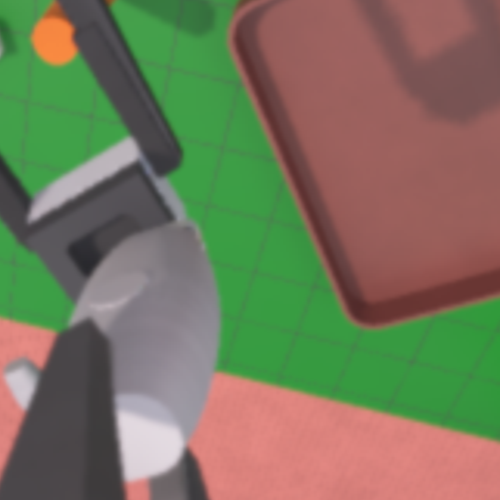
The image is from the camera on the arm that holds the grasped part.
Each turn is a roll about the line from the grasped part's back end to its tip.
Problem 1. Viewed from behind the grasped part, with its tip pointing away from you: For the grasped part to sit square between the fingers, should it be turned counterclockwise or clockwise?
Counterclockwise

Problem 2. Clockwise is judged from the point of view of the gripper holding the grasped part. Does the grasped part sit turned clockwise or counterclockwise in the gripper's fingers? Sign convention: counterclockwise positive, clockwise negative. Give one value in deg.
-8

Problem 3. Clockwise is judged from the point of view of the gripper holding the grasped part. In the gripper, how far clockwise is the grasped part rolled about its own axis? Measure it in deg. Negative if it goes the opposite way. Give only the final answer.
8

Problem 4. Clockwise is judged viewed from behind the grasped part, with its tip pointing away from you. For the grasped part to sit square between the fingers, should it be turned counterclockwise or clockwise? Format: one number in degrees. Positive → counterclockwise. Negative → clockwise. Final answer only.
8
